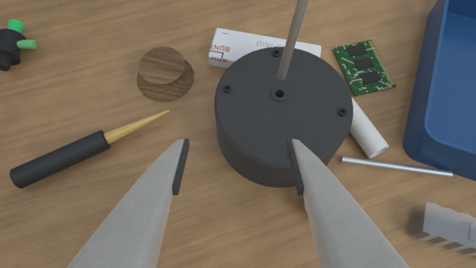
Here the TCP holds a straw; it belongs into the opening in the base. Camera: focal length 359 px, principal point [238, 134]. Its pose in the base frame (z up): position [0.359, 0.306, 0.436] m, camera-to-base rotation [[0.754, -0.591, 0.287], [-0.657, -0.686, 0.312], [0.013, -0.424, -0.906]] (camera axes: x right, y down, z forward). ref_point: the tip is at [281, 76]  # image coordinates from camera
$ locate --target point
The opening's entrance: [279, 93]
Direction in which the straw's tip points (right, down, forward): [-0.08, 0.49, 0.87]
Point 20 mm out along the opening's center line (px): [283, 76]
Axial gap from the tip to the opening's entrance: 20 mm
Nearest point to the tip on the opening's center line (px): [283, 76]
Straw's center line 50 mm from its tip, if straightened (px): [293, 17]
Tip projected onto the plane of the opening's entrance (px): [277, 93]

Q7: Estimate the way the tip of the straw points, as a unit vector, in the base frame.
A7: [-0.10, -0.02, -0.99]

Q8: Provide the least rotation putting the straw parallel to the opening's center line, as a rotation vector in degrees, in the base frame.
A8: [1, -6, 0]

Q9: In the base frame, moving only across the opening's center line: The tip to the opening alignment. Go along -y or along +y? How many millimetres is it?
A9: -y, 1 mm

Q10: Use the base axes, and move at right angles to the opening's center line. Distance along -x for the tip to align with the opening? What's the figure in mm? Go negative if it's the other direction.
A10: -1

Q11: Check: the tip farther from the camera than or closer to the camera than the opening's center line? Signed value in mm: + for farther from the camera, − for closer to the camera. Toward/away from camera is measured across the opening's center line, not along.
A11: -1

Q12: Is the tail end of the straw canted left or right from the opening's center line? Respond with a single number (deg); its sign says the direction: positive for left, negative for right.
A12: -2

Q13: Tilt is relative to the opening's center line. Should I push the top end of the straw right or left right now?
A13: Left

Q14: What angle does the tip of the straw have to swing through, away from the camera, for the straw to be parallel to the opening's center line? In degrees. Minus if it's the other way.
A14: 5

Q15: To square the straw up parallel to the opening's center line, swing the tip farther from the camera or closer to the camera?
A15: Farther
